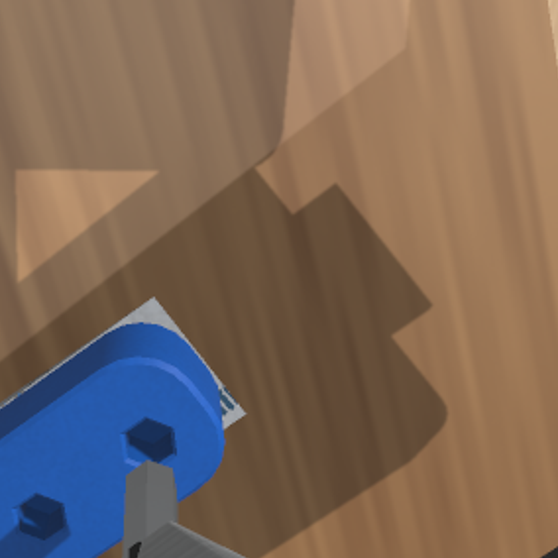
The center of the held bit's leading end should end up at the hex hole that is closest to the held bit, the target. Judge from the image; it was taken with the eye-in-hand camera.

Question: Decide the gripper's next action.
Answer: Tilt the held bit's back end 2° towards the camera, pivoting on its tip. Roll it 2° clockwise, as seen from its back end. Then slide it straight in.
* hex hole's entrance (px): [148, 445]
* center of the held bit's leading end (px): [151, 482]
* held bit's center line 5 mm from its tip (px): [151, 504]
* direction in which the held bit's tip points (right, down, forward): [0.00, -0.37, 0.93]
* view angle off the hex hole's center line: 25°
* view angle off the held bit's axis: 29°
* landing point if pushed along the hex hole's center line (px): [152, 442]
